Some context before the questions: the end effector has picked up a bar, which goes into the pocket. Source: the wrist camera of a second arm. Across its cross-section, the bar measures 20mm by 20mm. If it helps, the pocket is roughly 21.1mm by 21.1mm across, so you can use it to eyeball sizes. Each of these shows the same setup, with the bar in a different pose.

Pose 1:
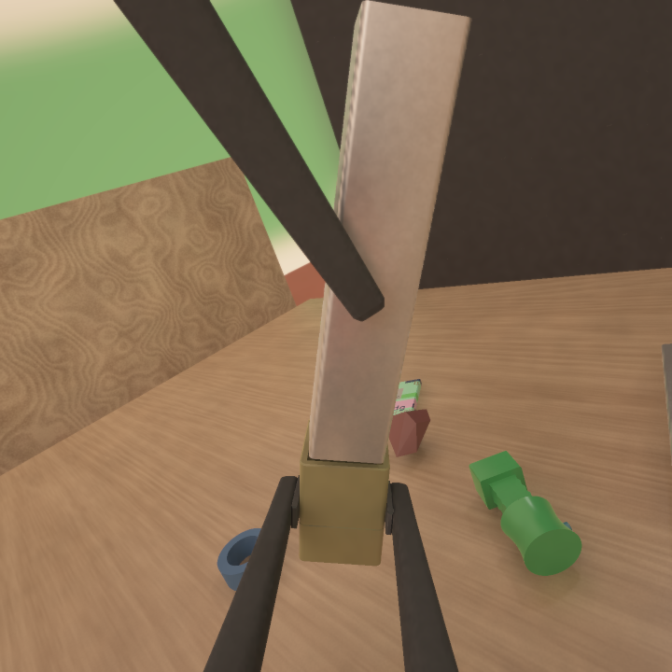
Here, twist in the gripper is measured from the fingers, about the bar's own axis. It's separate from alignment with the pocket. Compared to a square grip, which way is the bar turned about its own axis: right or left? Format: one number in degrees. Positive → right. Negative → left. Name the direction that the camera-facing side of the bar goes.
0

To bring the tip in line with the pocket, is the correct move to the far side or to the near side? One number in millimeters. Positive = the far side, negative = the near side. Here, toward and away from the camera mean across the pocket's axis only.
7

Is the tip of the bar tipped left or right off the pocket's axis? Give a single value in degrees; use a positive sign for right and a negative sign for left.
-5

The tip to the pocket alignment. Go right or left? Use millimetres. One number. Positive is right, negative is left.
0

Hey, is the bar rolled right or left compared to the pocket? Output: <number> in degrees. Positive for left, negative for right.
-6

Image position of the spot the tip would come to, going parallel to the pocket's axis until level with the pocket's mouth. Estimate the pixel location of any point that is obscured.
[344, 454]

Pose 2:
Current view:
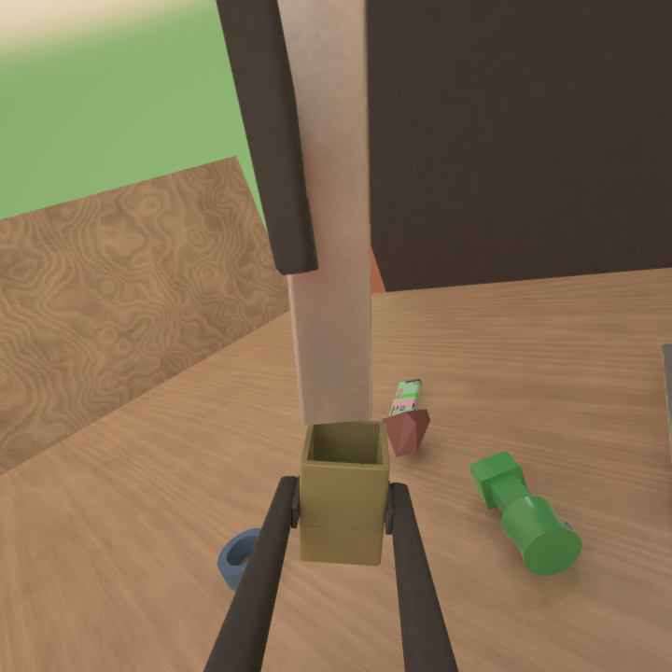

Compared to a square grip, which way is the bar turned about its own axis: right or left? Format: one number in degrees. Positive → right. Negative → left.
22

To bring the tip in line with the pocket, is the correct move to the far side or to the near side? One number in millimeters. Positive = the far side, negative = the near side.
-3

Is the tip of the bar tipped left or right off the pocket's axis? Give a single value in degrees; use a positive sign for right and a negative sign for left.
5

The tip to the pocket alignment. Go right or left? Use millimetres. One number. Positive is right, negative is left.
4

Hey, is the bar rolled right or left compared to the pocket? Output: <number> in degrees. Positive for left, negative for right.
-7

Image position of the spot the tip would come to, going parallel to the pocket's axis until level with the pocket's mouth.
[333, 434]

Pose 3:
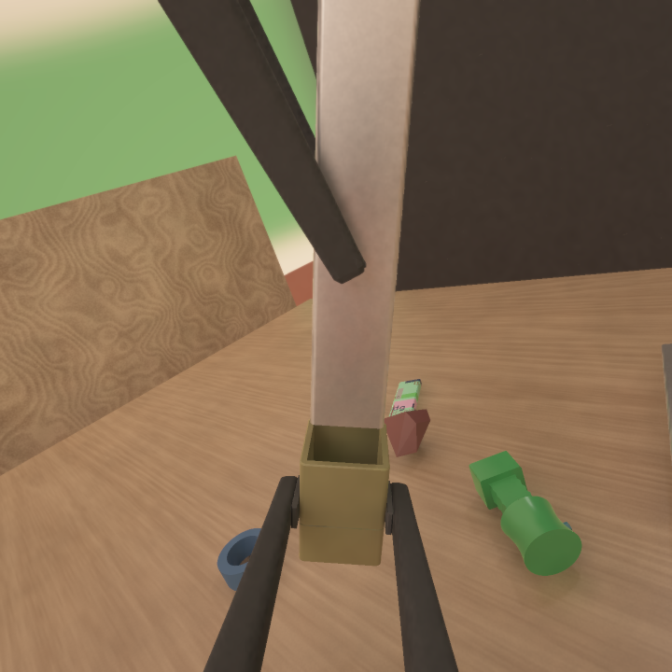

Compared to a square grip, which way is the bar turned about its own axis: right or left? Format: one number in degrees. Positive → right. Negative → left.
0

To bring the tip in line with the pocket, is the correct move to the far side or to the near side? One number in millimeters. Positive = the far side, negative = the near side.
0

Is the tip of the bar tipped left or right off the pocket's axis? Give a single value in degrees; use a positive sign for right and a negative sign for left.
0

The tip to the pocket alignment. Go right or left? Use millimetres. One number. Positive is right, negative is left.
0

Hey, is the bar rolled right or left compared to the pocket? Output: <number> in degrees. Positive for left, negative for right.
0

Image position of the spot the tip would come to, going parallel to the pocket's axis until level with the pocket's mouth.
[346, 440]

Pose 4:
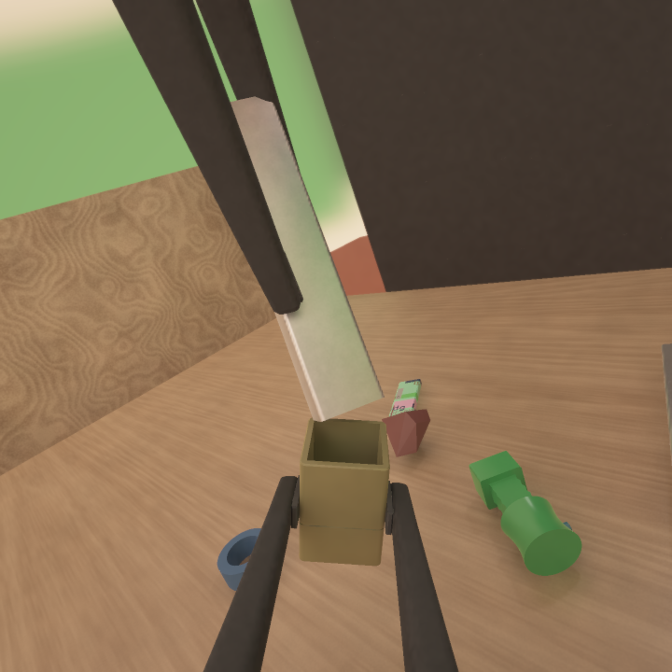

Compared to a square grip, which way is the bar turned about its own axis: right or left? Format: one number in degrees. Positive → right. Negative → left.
31

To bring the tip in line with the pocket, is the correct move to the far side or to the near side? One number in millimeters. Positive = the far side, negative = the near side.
-5

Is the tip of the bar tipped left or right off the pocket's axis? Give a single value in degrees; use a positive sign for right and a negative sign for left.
23

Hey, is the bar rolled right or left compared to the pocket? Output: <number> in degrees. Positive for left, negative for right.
-17

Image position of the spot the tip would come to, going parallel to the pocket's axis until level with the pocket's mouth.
[346, 430]

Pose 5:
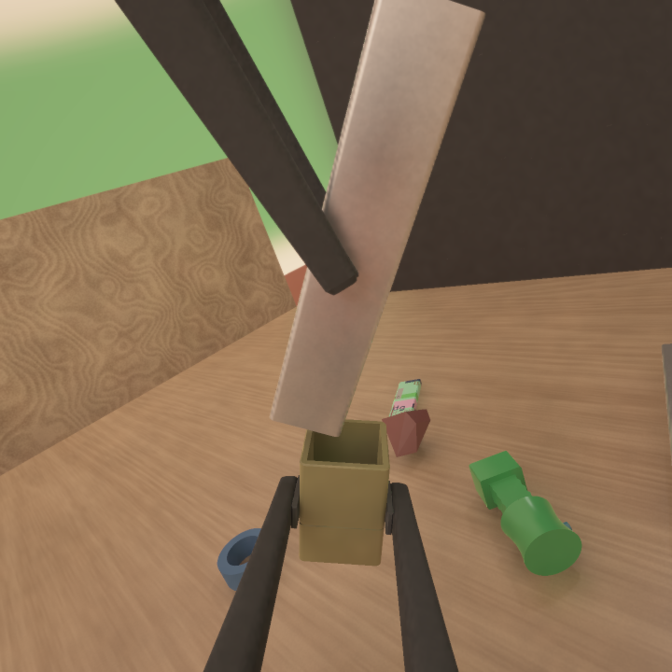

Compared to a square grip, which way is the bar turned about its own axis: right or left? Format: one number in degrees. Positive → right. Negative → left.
1

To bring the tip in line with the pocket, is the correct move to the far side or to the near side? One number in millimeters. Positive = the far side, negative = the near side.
0

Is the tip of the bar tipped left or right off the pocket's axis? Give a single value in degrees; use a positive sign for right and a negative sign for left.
-13

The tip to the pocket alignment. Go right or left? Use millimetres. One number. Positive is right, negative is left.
11

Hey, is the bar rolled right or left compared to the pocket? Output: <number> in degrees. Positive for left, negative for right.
0

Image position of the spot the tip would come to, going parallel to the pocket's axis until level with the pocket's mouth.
[308, 439]
